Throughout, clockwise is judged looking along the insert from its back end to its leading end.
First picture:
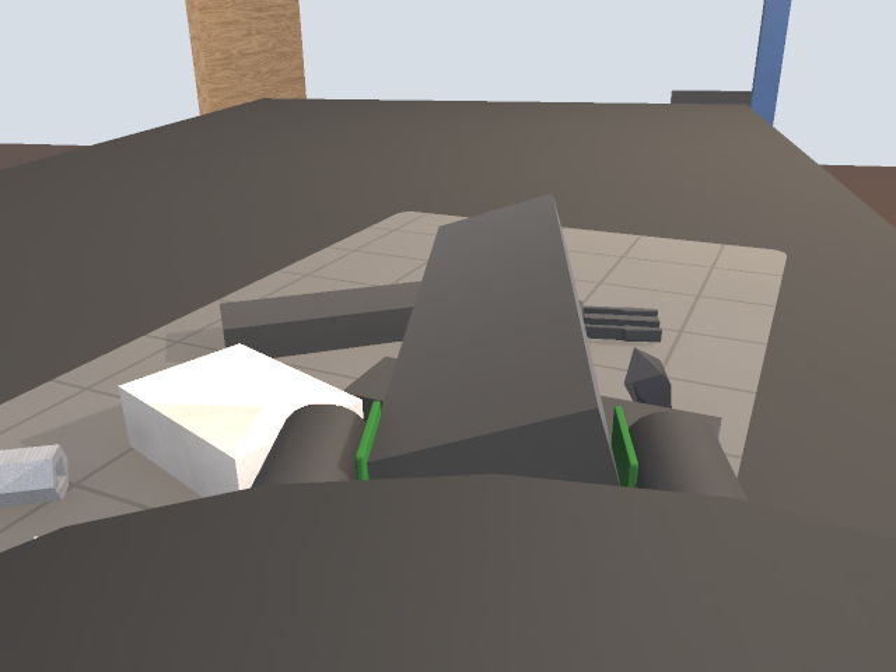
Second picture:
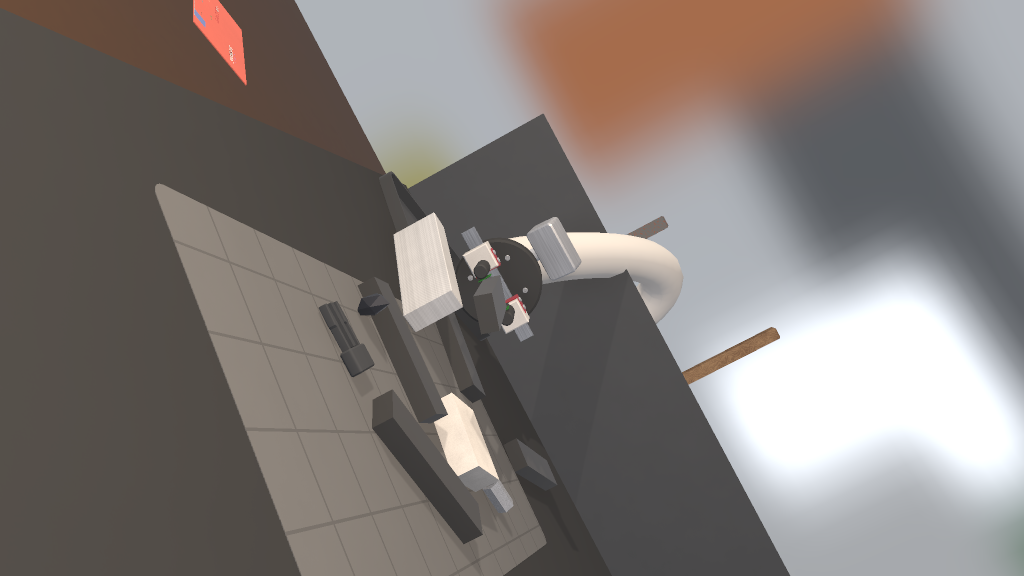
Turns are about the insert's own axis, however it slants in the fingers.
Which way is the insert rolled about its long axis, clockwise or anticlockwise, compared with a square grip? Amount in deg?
Anticlockwise, 17 deg
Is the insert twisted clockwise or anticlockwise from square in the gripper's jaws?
Anticlockwise
